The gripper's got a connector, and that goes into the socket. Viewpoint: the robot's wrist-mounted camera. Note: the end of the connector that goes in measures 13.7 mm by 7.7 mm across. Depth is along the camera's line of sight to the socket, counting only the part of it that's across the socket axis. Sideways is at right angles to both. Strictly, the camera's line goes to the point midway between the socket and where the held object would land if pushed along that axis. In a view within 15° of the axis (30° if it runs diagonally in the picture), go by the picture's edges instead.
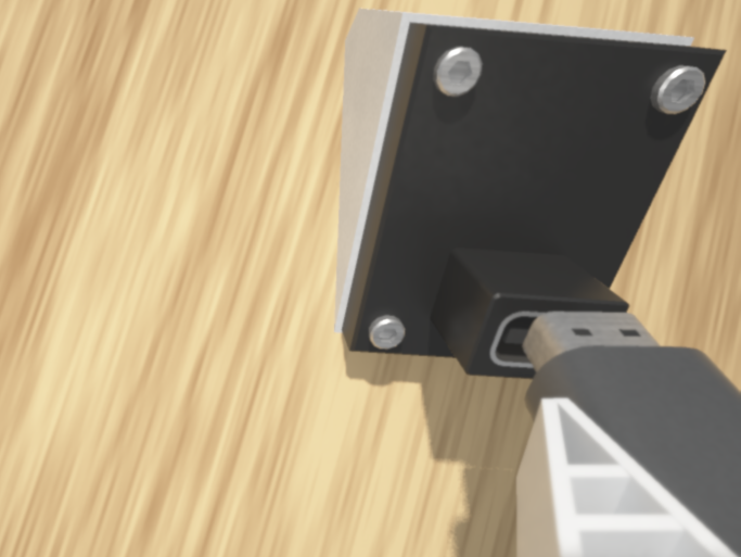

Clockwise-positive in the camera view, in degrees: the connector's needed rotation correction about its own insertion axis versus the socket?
4°
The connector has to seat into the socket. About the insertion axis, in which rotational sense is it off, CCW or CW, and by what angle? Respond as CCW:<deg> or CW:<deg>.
CCW:4
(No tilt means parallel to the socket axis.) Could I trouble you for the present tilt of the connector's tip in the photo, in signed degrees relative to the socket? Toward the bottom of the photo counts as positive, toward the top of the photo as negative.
-8°
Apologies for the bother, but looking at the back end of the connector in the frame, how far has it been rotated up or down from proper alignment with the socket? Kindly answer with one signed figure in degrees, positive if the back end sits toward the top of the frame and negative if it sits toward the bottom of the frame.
-8°
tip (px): (577, 332)
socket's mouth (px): (545, 341)
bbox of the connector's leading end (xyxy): [517, 310, 641, 353]
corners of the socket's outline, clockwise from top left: (508, 314), (603, 321), (580, 366), (490, 360)
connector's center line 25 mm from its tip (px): (687, 489)
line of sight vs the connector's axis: 50 degrees
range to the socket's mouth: 9.8 cm
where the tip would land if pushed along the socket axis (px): (557, 314)
